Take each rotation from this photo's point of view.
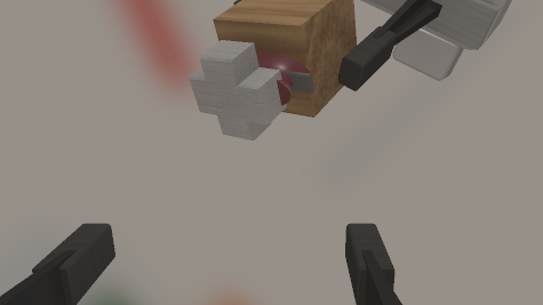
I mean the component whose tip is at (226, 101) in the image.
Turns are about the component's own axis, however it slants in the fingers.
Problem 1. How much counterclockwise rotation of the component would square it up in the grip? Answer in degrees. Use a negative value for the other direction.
-20
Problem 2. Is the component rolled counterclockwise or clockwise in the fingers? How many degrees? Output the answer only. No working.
20° counterclockwise
